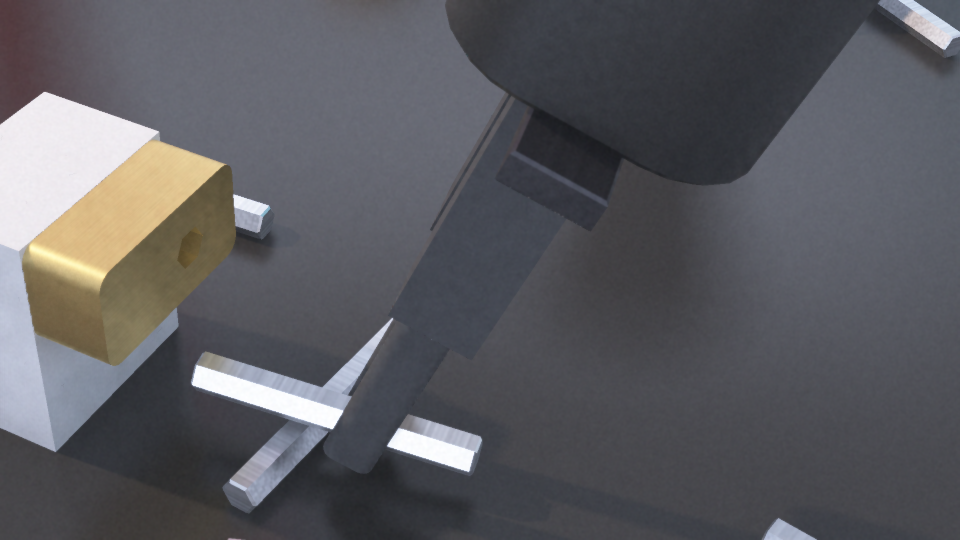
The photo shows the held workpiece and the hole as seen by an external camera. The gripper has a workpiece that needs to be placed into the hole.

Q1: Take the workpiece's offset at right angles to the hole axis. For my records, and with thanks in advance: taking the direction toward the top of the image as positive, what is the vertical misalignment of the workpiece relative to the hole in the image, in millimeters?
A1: -24.0 mm
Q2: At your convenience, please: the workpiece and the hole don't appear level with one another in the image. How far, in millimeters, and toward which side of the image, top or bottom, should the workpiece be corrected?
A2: Toward the top, 24.0 mm
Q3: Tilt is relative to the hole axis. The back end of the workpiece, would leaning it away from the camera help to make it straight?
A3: No
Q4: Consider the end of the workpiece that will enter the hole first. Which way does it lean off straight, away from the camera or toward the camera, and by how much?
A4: Toward the camera, 10°
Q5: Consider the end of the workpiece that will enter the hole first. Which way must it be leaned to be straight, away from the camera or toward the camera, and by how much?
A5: Away from the camera, 10°
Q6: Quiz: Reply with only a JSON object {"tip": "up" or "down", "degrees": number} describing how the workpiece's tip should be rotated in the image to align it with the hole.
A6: {"tip": "up", "degrees": 4}
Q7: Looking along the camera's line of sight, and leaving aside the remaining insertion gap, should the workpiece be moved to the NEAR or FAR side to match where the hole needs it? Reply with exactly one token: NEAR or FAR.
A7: NEAR
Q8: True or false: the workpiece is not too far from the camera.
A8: False
